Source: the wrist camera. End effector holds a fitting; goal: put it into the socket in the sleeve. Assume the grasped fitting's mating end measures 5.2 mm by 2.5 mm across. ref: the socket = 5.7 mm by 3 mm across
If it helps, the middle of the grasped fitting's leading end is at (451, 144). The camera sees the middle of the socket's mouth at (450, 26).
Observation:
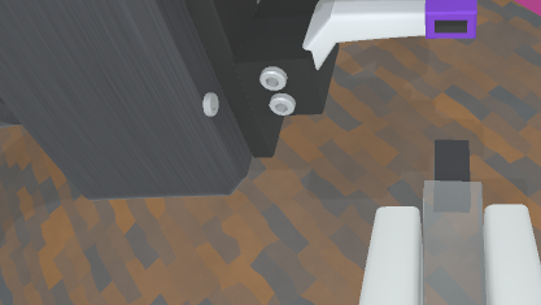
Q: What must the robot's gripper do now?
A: Tilt the fitting's back end 3° towards the camera, pivoting on its leading end. Roll it 5° counterclockwise, as seen from its back end. Shift the fitting 0.004 m towards the camera. Then push it straight in.

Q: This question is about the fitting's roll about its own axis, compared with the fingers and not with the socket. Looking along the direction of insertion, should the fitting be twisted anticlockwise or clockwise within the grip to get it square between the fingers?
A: anticlockwise

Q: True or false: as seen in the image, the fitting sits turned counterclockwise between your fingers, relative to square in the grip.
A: False

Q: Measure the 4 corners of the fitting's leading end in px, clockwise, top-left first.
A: (434, 138), (469, 140), (467, 149), (433, 148)

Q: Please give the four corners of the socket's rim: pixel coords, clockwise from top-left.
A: (434, 20), (467, 19), (467, 32), (434, 33)

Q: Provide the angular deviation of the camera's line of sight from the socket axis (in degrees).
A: 39

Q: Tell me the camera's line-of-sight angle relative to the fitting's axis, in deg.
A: 54

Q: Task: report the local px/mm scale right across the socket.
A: 5.7

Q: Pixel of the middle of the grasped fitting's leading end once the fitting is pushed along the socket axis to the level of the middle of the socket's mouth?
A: (450, 42)

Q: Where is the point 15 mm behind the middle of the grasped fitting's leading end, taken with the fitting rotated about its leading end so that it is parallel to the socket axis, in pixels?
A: (452, 229)
